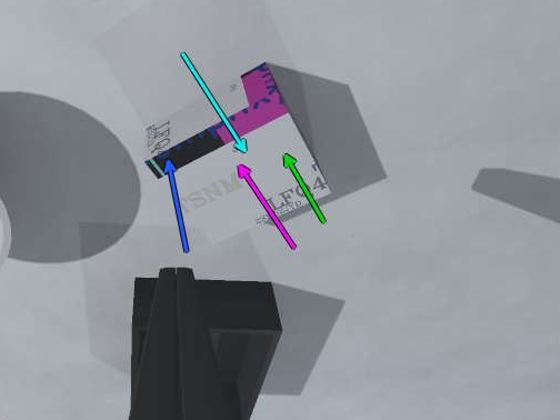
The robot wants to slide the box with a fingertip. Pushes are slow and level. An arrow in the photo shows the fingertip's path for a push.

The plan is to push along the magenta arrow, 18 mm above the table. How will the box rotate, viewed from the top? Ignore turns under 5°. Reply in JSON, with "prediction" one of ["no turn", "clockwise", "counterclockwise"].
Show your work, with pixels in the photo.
The push goes from (293, 247) to (240, 166).
In the photo, it goes mostly up.
The center of mass is at (236, 160). Projected to the push's height, it's at (237, 164).
The push's line passes through the center of mass.
Pushing up, through the center of mass, slides it with almost no turn.
Answer: {"prediction": "no turn"}
